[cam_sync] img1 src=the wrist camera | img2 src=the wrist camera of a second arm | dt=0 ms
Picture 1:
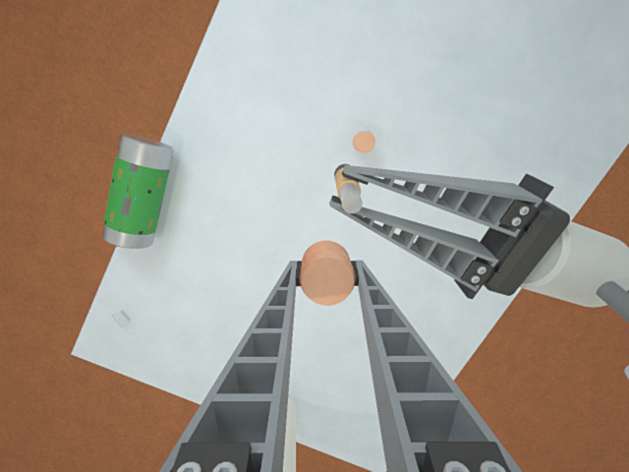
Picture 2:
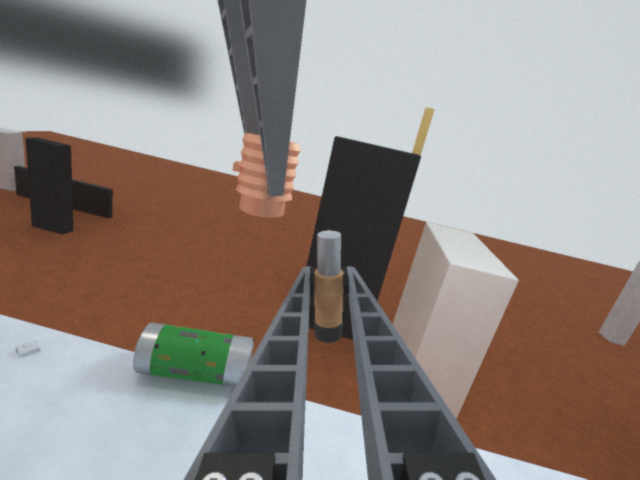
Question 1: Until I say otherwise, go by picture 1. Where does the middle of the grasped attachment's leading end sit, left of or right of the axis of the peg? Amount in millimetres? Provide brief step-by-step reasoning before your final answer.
Leading end at [325, 258], peg at [352, 204]
Gap along the axis ≈ 10.8 mm
Pushed straight on, it lands at [324, 249]
Its miss has a component of 33.1 px left
Scale that way ≈ 1.7 px/mm
Offset = 33.1 / 1.7 = 19.5 mm
Answer: Left, 19.5 mm
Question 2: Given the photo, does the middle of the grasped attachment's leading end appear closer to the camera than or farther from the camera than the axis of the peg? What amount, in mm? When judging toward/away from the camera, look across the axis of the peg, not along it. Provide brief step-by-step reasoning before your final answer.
Picture 1: leading end at [325, 258], peg at [352, 204]
Picture 2: leading end at [261, 211], peg at [329, 234]
Let g be the gap along the axis, d the offset away from picture 1's camera, and s the offset to the right in picture 1
s ≈ -19.4 mm
In picture 1 it looks 26.6 mm out along the axis: 0.38 g + 0.92 d + 0.12 s = 26.6
In picture 2 it looks 11.1 mm out along the axis: 0.94 g - 0.17 d - 0.29 s = 11.1
Solving: g = 10.7 mm, d = 27.0 mm
Answer: Farther, 27.0 mm
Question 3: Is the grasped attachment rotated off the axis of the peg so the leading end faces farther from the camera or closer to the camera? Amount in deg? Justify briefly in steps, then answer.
If it were straight, the grasped attachment would be seen about 31° from end-on
It's seen about 19° from end-on
Its tail end leans 31 - 19 = 12° closer to the camera, so its leading end points farther from the camera
Answer: Farther, 12 degrees
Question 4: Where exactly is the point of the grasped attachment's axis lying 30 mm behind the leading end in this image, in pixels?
[327, 278]
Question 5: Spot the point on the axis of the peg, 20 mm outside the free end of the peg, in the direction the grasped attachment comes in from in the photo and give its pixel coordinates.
[356, 218]
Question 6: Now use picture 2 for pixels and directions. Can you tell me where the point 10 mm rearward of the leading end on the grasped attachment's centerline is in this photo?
[264, 191]
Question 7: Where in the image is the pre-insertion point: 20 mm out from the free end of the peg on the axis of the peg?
[329, 194]
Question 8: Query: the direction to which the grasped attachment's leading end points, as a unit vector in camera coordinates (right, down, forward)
[-0.20, 0.94, 0.28]
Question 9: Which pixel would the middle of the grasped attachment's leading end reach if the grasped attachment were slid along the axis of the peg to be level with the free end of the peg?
[262, 232]
